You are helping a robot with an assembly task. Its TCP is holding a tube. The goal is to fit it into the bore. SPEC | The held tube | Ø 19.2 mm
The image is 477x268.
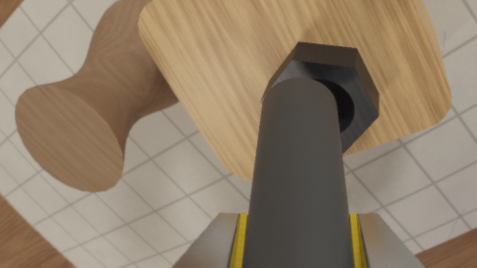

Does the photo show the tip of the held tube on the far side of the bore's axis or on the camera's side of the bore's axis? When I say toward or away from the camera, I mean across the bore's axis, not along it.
Camera's side
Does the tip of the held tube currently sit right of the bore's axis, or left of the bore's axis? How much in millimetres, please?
Left, 5.2 mm
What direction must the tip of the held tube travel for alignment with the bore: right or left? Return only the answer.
Right
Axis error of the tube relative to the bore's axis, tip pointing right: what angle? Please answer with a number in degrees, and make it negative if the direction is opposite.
-8
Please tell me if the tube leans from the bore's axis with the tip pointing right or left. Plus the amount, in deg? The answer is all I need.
Left, 8°
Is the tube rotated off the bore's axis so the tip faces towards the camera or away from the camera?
Away
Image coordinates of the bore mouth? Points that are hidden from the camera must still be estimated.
(319, 109)
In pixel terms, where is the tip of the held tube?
(299, 110)
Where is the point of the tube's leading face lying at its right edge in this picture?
(335, 115)
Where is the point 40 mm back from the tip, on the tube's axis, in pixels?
(298, 224)
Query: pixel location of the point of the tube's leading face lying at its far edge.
(292, 139)
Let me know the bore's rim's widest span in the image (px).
71 px
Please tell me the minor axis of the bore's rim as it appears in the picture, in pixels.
58 px
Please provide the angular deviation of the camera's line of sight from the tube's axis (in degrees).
33°
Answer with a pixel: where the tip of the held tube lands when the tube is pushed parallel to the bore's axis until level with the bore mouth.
(306, 82)
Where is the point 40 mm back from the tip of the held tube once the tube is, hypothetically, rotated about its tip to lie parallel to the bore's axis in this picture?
(267, 223)
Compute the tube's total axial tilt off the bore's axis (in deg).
8°
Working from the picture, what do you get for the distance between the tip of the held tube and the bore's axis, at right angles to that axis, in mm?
9.5 mm
